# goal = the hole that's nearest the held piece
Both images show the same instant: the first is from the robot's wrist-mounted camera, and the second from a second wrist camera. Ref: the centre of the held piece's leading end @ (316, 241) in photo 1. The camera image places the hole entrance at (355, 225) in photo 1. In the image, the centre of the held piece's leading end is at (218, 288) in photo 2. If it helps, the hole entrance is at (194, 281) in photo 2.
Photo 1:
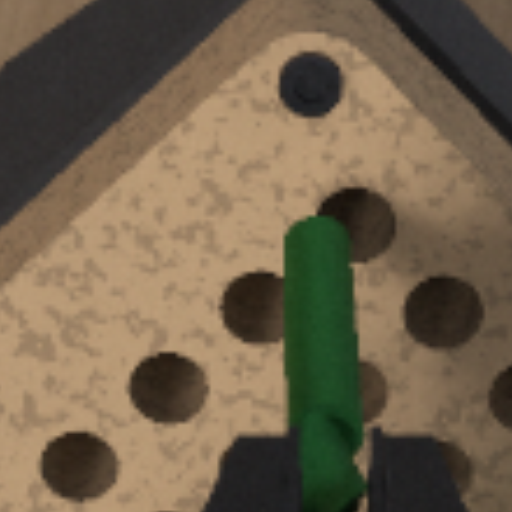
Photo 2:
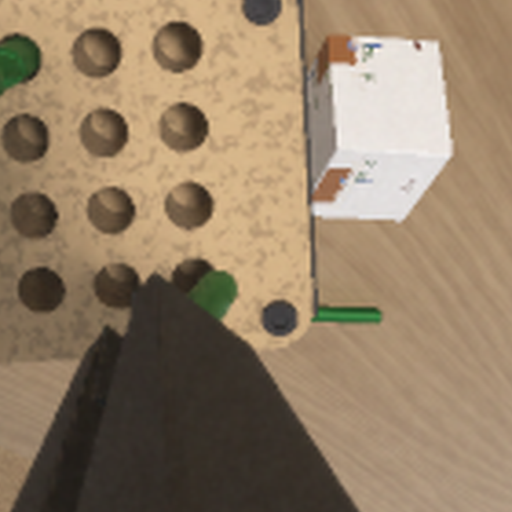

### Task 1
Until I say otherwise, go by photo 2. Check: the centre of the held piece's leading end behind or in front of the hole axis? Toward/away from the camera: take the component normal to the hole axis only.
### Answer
In front
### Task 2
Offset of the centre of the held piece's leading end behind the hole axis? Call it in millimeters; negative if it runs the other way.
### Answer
-1.8
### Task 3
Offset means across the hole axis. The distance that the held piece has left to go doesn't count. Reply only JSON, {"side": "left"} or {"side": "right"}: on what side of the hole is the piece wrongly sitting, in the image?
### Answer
{"side": "right"}
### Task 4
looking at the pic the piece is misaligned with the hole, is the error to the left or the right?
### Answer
to the right
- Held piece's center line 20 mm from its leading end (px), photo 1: (322, 369)
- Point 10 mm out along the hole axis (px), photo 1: (357, 268)
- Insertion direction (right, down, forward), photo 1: [-0.01, -0.35, 0.94]
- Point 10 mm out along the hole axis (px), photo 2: (192, 298)
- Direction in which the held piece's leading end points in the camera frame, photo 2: [0.19, -0.18, 0.96]
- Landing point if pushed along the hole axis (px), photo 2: (219, 273)
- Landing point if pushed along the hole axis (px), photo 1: (316, 203)
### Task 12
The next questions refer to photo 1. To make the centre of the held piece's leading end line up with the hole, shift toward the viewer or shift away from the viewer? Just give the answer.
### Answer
Away
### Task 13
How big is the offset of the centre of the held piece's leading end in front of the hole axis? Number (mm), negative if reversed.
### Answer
2.3
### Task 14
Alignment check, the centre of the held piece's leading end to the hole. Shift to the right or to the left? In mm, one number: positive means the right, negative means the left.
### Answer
3.6
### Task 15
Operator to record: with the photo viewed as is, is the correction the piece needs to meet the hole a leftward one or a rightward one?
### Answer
Rightward
